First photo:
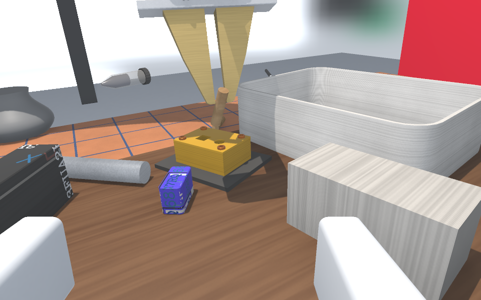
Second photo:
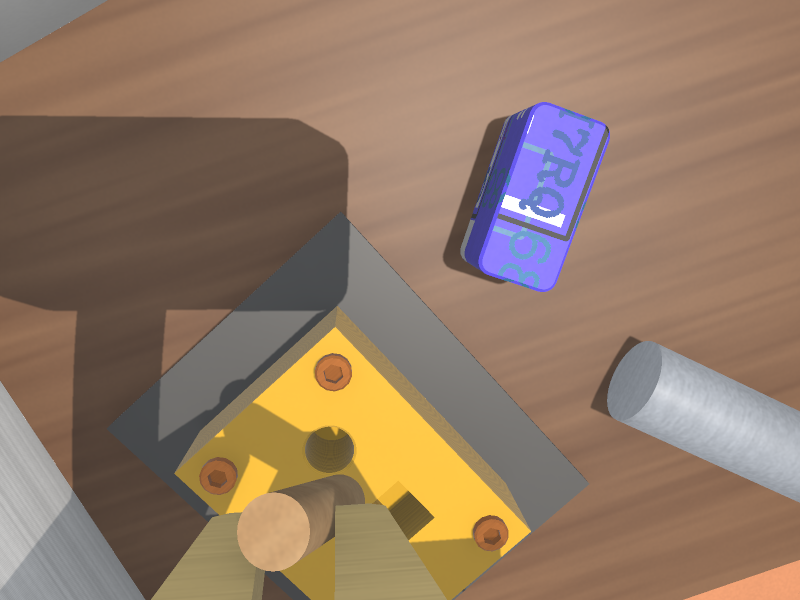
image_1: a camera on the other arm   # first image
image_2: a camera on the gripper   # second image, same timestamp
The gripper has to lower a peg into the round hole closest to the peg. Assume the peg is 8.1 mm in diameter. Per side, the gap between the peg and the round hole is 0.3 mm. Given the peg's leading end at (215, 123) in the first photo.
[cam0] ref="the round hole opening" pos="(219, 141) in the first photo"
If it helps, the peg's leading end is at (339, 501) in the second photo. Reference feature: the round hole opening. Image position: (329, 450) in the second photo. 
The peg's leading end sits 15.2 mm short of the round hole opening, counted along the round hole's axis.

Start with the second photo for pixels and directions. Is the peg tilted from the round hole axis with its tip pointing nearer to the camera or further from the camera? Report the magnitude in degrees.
21° further
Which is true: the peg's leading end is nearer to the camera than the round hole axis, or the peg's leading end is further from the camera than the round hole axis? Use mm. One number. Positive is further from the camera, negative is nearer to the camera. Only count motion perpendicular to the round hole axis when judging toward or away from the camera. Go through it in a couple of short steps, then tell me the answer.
The second photo: tip at (339, 501), round hole at (329, 450)
The first photo: tip at (215, 123), round hole at (219, 141)
Let g be the gap along the axis, d the offset away from the second photo's camera, and s the offset to the right in the second photo
s ≈ 2.0 mm
In the second photo it looks 7.5 mm out along the axis: 0.38 g + 0.92 d - 0.02 s = 7.5
In the first photo it looks 14.8 mm out along the axis: 0.93 g + 0.37 d - 0.03 s = 14.8
Solving: g = 15.2 mm, d = 1.9 mm
Final answer: 1.9
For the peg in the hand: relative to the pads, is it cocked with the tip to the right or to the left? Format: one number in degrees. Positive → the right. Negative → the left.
11
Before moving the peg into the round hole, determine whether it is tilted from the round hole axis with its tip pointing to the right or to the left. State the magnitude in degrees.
13° right
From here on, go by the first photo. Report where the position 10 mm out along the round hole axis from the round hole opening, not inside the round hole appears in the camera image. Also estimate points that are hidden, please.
(218, 130)
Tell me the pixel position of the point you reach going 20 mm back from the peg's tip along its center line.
(220, 103)
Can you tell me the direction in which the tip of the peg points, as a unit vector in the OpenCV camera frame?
[-0.24, 0.72, 0.65]
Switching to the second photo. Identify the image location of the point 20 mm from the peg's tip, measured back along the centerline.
(303, 517)
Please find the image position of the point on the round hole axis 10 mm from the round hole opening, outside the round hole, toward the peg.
(327, 475)
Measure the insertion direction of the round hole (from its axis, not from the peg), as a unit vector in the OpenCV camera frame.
[-0.07, -0.18, 0.98]
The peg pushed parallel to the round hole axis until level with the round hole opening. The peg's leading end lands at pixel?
(340, 461)
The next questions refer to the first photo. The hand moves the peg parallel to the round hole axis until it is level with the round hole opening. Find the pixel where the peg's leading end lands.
(216, 141)
